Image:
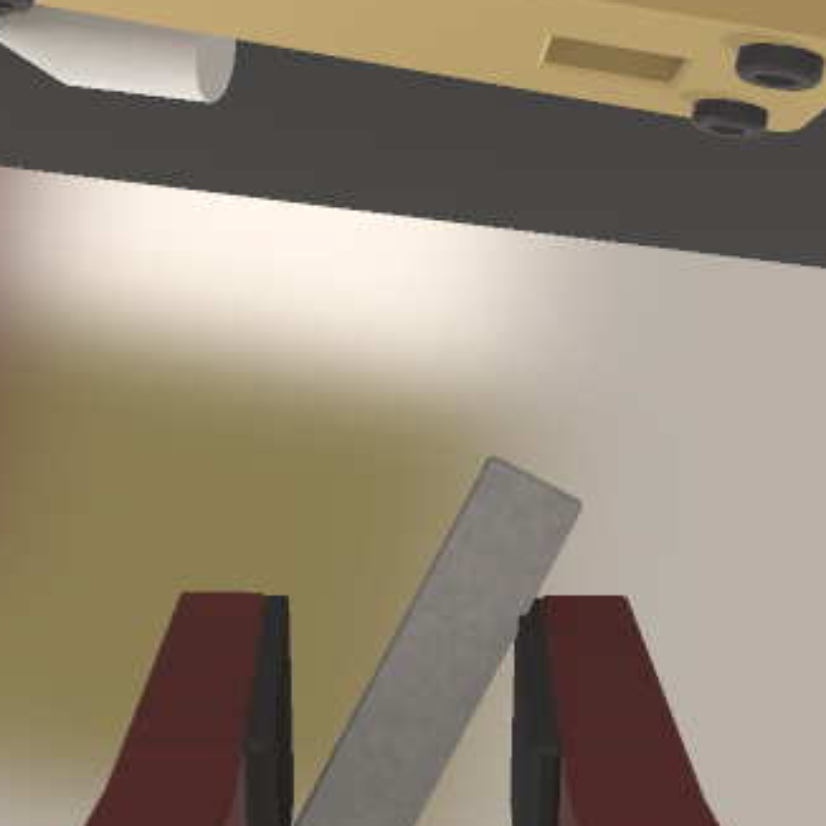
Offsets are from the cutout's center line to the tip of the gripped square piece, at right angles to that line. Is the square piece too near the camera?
No
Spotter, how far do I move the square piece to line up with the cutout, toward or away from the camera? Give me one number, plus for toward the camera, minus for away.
+20.1 mm
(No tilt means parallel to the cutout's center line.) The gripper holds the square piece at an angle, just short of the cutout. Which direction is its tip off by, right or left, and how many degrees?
Right, 17 degrees
